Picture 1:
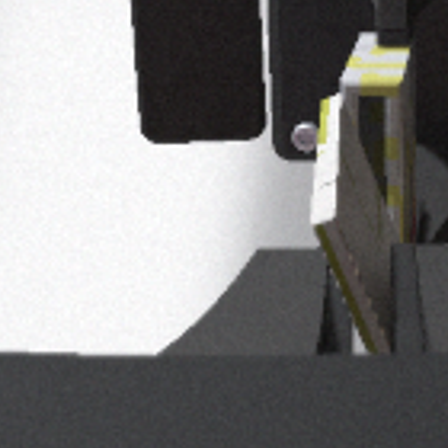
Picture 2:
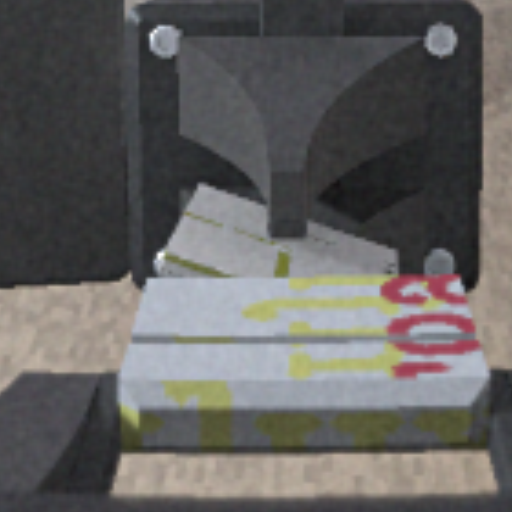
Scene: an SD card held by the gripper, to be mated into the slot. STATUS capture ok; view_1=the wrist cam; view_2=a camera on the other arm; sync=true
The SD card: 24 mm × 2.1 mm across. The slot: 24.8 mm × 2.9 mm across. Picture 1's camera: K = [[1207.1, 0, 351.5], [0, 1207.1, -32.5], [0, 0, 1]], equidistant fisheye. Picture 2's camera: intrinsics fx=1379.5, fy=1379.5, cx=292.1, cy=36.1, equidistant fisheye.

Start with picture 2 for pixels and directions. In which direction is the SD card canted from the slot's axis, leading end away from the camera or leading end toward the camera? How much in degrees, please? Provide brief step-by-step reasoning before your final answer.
Leading end at (283, 302)
20 mm back along its center line: (291, 250)
If it were straight, that would be at (285, 232)
The difference has a component of 17.8 px away from the camera
At about 8.76 px/mm, that's 17.8 / 8.76 = 2.0 mm
Its tail end leans asin(2.0 / 20) = 6° that way, so its leading end points toward the camera
Answer: toward, 6°
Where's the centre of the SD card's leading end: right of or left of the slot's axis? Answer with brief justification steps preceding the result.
Leading end at (283, 302), slot at (303, 308)
Gap along the axis ≈ 1.6 mm
Pushed straight in, it lands at (282, 308)
Its miss has a component of 20.6 px left
Scale that way ≈ 10.86 px/mm
Offset = 20.6 / 10.86 = 1.9 mm
Answer: left
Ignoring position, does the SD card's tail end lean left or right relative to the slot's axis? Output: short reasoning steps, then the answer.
Leading end at (283, 302)
20 mm back along its center line: (291, 250)
If it were straight, that would be at (285, 232)
The difference has a component of 6.2 px right
At about 9.33 px/mm, that's 6.2 / 9.33 = 0.7 mm
Its tail end leans asin(0.7 / 20) = 2° that way, so its leading end points left
Answer: right
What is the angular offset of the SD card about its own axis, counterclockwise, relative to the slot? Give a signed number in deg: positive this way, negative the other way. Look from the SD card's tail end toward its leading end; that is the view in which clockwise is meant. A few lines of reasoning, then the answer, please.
Across its leading end, its midline runs from (161, 260) to (404, 342)
Matched to the slot, that would run from (155, 300) to (411, 301)
So it's rolled about 19° counterclockwise
Answer: +19
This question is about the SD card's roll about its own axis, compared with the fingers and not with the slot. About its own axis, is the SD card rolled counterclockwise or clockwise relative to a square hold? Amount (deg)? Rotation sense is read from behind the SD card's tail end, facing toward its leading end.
counterclockwise, 19°
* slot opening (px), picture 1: (373, 206)
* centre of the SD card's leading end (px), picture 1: (371, 195)
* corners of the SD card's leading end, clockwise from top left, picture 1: (321, 99), (340, 93), (418, 285), (400, 291)
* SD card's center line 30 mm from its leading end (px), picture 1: (375, 330)
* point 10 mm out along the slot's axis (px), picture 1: (364, 242)
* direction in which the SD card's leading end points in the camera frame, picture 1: [0.01, -0.20, 0.98]
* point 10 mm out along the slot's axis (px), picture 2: (303, 270)
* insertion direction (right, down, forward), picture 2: [0.00, 0.19, -0.98]
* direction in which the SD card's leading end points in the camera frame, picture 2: [-0.04, 0.09, -1.00]
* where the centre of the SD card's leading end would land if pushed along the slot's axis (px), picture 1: (373, 190)
